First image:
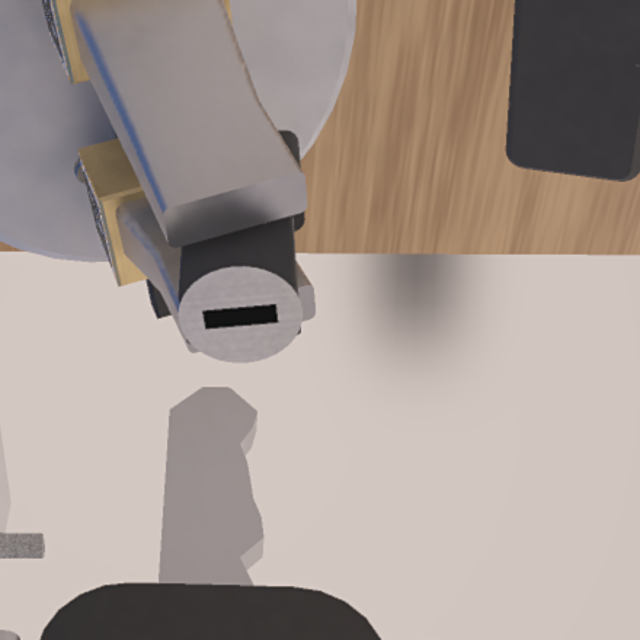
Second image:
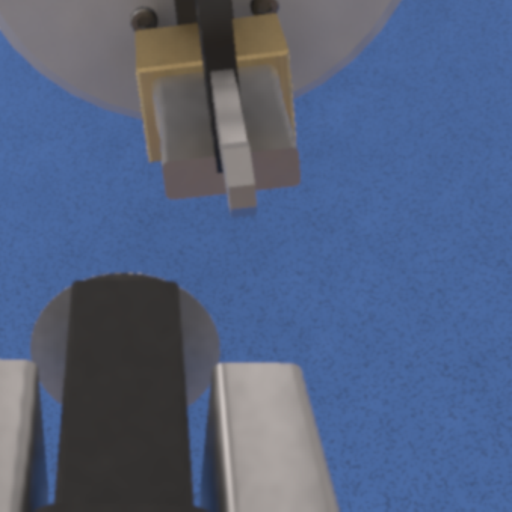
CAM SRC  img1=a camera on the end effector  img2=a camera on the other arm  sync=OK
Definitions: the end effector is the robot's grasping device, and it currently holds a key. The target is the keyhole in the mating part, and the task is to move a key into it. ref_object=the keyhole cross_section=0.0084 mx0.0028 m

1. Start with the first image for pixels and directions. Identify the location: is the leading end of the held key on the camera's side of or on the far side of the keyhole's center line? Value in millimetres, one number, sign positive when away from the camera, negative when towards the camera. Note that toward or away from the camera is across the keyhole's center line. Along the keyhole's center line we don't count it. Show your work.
The first image: tip at [216, 397], keyhole at [240, 316]
The second image: tip at [242, 196], keyhole at [124, 351]
Let g be the gap along the axis, d the offset away from the first image's camera, and s the offset to the right in the first image
s ≈ -2.4 mm
In the first image it looks 7.2 mm out along the axis: 0.63 g + 0.77 d + 0.01 s = 7.2
In the second image it looks 11.0 mm across the axis (right is positive): -0.99 d - 0.12 s = 11.0
Solving: g = 24.7 mm, d = -10.8 mm
Final answer: -10.8
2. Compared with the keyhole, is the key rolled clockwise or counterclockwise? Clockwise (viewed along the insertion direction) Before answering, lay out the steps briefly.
Across its tip, its midline runs from [202, 396] to [229, 397]
Matched to the keyhole, that would run from [202, 398] to [229, 396]
So it's rolled about 8° clockwise
Final answer: Clockwise
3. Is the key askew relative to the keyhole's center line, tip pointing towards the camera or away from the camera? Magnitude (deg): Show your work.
If it were straight, the key would be seen about 44° from end-on
It's seen about 44° from end-on
Its rear end leans 44 - 44 = 0°
Final answer: 0°
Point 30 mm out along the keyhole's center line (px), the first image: [241, 520]
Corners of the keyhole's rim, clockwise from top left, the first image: [201, 310], [276, 303], [278, 322], [205, 329]
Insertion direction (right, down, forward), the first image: [0.04, -0.68, 0.73]
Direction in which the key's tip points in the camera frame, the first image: [0.04, -0.68, 0.73]
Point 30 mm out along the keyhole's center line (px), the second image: [125, 158]
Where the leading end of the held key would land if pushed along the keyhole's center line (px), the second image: [273, 365]
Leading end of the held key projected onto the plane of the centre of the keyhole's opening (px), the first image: [219, 238]
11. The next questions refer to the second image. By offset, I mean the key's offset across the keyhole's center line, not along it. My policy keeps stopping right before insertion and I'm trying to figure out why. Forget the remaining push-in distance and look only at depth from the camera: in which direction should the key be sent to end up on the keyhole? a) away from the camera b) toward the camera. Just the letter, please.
b
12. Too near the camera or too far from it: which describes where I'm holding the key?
Too far from it.
